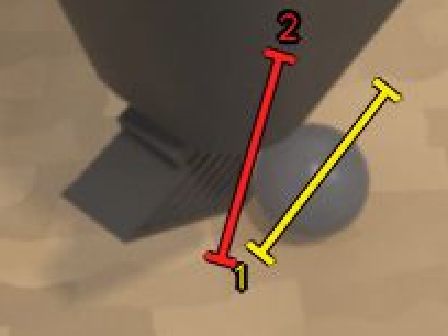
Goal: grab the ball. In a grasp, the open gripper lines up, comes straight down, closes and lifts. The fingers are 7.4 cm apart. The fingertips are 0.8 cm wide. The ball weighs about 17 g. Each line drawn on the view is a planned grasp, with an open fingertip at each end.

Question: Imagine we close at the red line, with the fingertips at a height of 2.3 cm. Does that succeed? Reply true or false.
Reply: false
